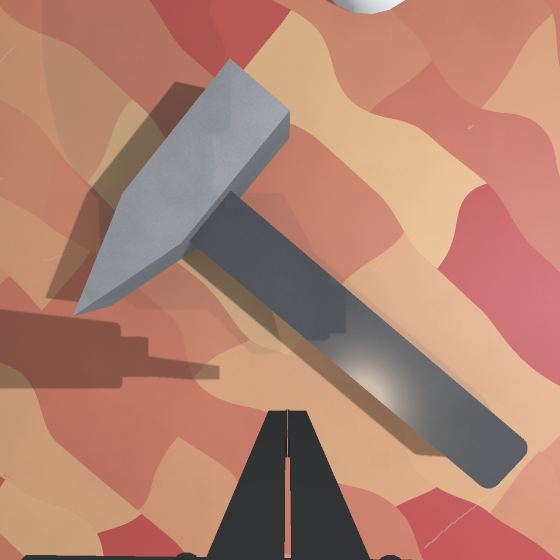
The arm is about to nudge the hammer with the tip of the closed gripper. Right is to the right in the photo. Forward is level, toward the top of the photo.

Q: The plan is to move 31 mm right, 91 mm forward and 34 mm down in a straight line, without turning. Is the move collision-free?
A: No
